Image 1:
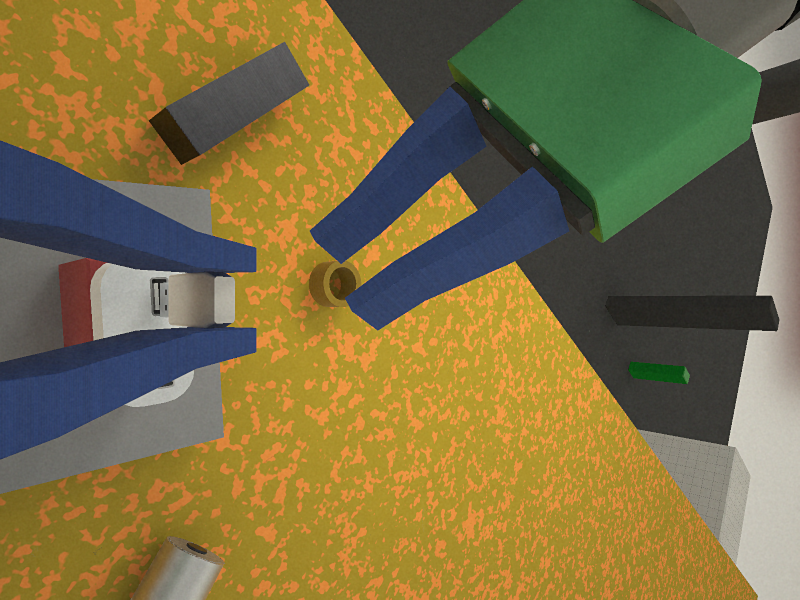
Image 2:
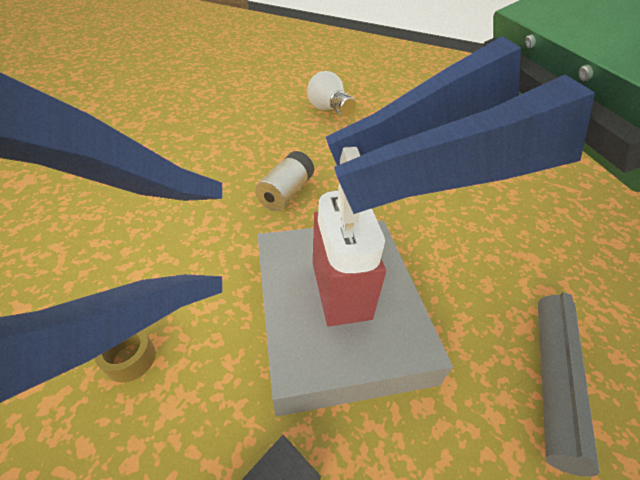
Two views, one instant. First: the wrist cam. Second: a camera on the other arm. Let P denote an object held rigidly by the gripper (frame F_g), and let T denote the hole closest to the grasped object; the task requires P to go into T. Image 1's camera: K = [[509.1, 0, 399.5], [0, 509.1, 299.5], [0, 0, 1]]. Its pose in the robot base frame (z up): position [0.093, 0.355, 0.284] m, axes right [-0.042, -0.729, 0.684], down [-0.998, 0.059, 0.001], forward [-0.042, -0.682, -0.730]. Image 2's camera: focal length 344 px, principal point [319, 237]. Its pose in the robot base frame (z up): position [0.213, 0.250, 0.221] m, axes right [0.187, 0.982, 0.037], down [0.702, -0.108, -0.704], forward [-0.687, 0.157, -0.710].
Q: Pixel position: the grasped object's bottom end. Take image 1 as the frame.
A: [166, 299]
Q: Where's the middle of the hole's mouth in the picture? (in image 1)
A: [160, 296]
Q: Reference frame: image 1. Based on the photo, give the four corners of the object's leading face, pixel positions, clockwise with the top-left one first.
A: [159, 282], [172, 283], [172, 316], [159, 317]
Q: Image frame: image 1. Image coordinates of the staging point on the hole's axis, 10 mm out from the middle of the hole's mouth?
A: [170, 296]
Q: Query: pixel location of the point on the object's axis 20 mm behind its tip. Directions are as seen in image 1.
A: [189, 299]
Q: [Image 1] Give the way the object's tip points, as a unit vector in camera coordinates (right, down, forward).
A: [-0.71, 0.00, 0.71]
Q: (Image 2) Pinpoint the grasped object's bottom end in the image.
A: [346, 229]
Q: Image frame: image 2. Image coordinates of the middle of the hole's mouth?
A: [348, 235]
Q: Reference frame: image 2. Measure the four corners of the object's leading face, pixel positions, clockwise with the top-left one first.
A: [340, 222], [348, 221], [352, 237], [344, 238]
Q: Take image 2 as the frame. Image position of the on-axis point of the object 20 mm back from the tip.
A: [348, 200]
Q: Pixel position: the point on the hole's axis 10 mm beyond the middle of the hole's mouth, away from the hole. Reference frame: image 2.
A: [350, 221]
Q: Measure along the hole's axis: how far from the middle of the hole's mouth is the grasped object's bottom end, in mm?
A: 3.0 mm
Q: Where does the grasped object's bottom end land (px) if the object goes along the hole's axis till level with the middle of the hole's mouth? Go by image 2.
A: [345, 233]
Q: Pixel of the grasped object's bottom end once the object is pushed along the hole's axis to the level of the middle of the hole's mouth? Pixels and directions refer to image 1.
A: [163, 299]
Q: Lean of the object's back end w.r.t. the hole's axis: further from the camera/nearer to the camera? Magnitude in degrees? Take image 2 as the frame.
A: nearer, 0.6°
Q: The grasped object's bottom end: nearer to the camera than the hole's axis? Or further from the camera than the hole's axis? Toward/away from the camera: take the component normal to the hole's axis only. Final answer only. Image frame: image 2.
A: further
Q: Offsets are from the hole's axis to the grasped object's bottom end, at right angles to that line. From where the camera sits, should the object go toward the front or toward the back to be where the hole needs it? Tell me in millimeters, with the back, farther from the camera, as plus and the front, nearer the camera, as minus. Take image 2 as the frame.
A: -0.9 mm
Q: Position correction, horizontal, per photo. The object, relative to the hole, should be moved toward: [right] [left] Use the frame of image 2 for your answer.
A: Right
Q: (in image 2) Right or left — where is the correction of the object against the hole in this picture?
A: Right
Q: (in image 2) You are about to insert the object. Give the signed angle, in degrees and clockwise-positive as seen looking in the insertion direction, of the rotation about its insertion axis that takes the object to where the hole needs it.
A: -3.4°
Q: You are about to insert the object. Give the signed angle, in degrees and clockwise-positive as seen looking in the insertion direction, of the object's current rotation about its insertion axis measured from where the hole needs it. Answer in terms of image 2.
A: +3.4°
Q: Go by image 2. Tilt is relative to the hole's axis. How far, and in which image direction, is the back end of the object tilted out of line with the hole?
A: 1.7° to the left
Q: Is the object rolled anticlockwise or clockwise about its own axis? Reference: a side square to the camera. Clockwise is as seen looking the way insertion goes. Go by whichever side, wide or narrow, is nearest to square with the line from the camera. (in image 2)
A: anticlockwise
